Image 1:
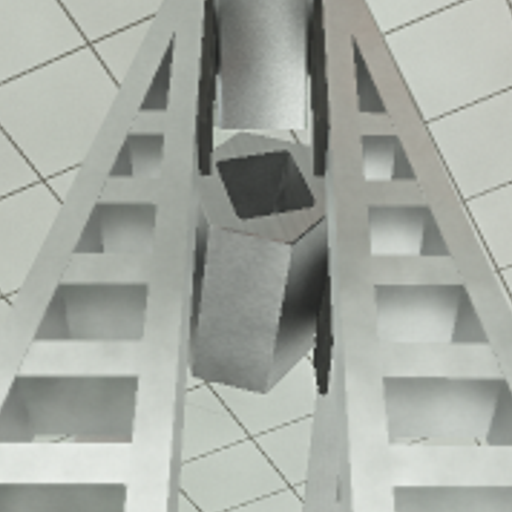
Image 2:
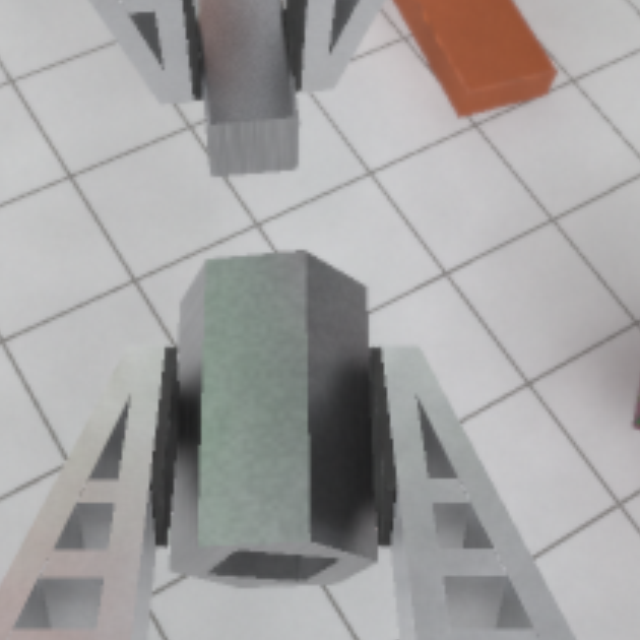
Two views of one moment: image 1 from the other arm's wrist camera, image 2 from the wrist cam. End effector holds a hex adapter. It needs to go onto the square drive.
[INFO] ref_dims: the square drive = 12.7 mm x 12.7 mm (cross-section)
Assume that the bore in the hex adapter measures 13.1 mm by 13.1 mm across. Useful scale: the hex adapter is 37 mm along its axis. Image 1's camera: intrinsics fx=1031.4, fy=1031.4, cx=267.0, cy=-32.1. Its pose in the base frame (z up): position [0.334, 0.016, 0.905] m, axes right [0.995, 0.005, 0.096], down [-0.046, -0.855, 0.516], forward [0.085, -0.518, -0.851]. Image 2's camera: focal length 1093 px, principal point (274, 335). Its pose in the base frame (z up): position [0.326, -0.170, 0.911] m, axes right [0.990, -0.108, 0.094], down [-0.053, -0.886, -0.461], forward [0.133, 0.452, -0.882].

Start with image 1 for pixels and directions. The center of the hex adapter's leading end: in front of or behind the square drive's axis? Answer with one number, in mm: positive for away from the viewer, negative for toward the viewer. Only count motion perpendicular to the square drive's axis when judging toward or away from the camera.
4

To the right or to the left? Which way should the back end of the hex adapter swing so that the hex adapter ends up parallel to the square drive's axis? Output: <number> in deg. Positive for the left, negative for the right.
-5.9

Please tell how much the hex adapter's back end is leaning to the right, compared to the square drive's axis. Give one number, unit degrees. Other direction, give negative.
-5.9

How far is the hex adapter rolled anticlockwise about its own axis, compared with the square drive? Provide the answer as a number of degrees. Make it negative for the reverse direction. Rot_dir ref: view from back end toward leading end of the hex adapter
-19.2

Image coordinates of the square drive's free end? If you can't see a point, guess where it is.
(263, 100)

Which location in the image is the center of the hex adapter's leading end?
(265, 183)

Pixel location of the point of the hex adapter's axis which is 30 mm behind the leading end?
(246, 306)

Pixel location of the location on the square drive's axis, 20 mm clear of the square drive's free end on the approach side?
(262, 198)

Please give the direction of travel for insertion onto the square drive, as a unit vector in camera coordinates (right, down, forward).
[0.01, -0.84, -0.55]

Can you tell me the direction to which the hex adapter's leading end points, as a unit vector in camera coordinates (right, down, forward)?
[0.11, -0.83, -0.54]

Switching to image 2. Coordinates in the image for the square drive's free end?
(253, 148)

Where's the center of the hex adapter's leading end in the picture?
(272, 293)

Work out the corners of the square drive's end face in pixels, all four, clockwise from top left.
(205, 125), (299, 116), (297, 169), (210, 177)

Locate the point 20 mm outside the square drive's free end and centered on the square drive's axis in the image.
(268, 274)

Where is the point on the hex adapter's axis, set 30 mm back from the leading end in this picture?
(272, 509)

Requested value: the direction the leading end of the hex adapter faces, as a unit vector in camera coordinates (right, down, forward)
[0.00, -0.91, 0.42]

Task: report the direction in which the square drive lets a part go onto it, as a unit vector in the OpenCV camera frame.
[-0.10, -0.90, 0.42]

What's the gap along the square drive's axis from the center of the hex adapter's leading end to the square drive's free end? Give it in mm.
21 mm

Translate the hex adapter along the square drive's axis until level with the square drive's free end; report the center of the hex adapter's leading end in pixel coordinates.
(256, 164)

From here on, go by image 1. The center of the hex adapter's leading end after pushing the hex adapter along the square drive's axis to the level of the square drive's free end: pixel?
(265, 82)
